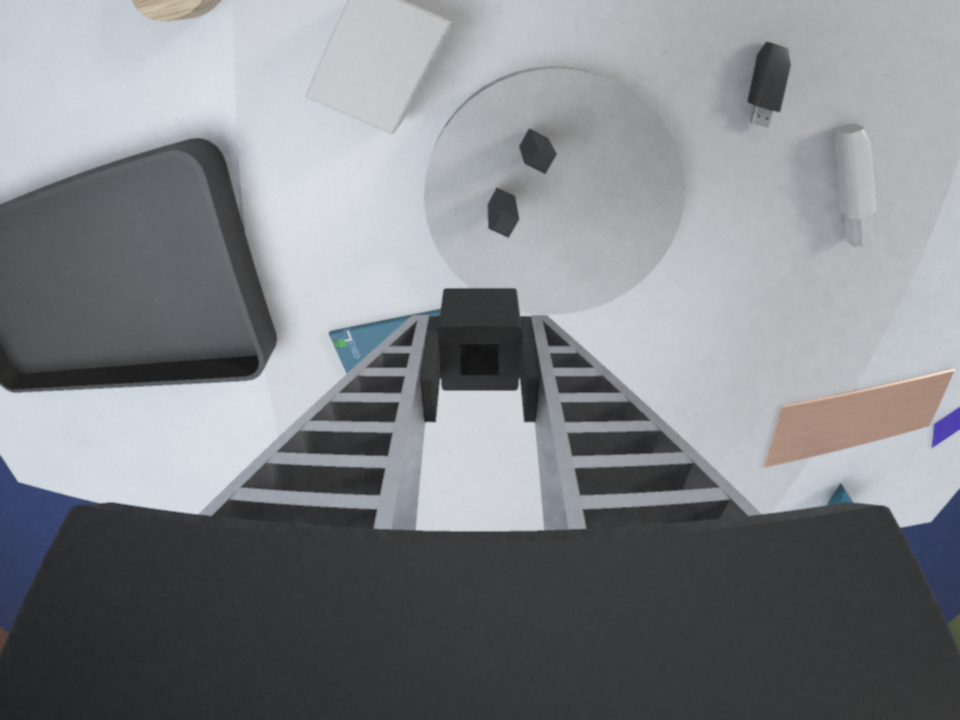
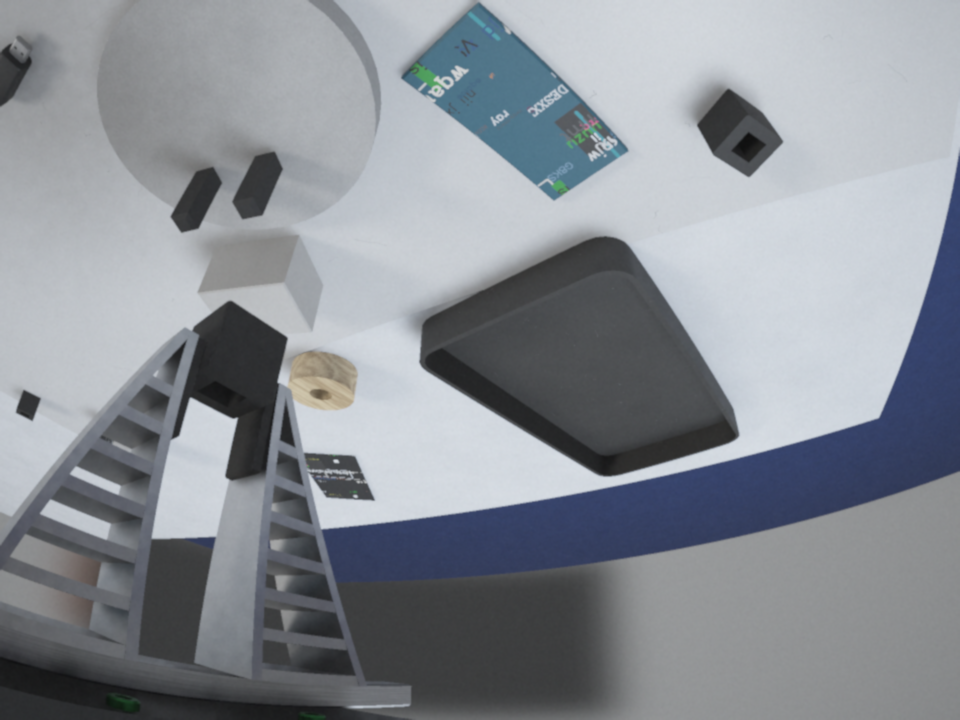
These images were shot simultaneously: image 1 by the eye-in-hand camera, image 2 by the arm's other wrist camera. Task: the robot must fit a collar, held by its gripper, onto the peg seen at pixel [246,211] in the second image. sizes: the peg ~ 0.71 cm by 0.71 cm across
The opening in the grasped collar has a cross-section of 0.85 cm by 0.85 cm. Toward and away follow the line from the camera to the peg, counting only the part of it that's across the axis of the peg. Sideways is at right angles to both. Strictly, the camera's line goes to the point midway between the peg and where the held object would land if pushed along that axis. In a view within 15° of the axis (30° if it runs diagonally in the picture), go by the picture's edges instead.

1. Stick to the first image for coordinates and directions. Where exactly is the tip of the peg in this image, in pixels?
[504, 225]
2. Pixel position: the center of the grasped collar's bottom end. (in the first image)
[479, 318]
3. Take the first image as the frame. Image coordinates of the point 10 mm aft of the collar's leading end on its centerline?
[479, 342]
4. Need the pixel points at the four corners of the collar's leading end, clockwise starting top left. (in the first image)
[442, 287], [517, 287], [514, 348], [445, 348]
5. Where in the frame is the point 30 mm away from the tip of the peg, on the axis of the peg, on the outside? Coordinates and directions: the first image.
[508, 270]
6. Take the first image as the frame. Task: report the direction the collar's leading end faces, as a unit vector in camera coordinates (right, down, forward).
[0.00, -0.60, 0.80]
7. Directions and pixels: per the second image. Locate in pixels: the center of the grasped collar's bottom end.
[239, 331]
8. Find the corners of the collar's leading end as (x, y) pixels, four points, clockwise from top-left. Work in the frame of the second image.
[192, 326], [230, 298], [289, 337], [248, 360]
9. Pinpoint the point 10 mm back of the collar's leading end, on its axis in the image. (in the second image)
[228, 368]
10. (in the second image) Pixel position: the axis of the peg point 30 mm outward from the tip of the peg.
[212, 292]
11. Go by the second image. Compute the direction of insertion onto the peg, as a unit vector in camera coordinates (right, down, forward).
[0.00, -0.84, 0.54]
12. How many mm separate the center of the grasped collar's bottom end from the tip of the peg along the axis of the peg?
41 mm
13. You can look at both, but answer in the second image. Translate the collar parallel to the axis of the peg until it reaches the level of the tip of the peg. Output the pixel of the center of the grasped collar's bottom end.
[281, 213]
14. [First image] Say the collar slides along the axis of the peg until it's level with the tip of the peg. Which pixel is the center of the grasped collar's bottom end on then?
[479, 248]
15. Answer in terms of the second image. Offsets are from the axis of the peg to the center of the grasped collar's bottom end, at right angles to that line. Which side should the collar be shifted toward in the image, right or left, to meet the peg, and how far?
Left, 10 mm
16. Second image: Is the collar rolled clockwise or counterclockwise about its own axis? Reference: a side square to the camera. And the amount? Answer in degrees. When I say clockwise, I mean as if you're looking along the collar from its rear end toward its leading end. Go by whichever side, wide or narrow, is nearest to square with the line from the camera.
25 degrees clockwise
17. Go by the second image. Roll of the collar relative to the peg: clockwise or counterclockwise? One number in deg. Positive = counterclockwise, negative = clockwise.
+26
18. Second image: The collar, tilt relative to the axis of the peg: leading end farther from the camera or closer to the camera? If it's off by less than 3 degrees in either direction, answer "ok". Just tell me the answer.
ok
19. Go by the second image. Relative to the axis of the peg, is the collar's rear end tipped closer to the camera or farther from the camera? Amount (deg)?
0 degrees
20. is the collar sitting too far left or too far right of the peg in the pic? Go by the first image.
too far left
